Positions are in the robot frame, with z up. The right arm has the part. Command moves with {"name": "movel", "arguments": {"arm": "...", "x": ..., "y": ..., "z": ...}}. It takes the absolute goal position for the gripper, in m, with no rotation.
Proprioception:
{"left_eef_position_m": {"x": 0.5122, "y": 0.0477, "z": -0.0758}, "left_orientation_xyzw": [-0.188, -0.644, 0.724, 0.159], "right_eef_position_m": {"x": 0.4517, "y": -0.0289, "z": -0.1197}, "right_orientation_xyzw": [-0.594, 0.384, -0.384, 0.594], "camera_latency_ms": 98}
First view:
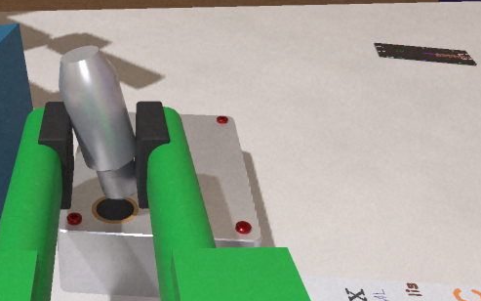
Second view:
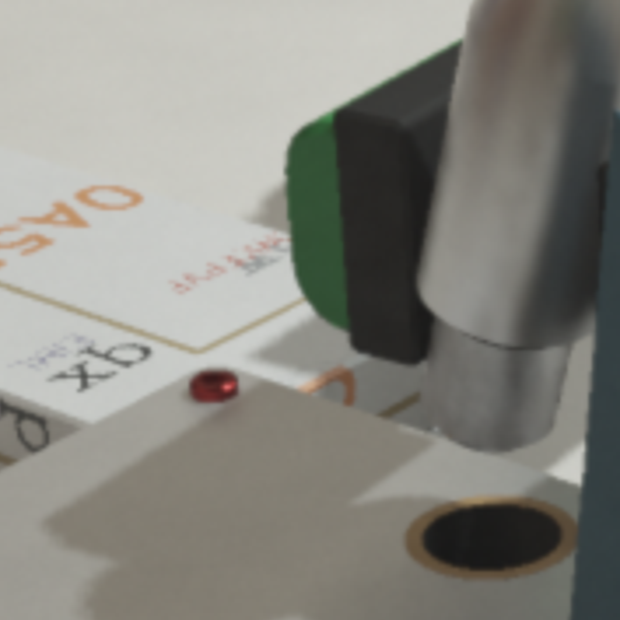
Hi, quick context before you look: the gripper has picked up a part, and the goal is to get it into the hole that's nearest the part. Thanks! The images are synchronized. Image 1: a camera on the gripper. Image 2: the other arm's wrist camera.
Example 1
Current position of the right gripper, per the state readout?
{"x": 0.4517, "y": -0.0289, "z": -0.1197}
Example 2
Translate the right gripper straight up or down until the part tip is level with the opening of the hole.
{"name": "movel", "arguments": {"arm": "right", "x": 0.4517, "y": -0.0289, "z": -0.1288}}
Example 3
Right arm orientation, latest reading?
[-0.594, 0.384, -0.384, 0.594]
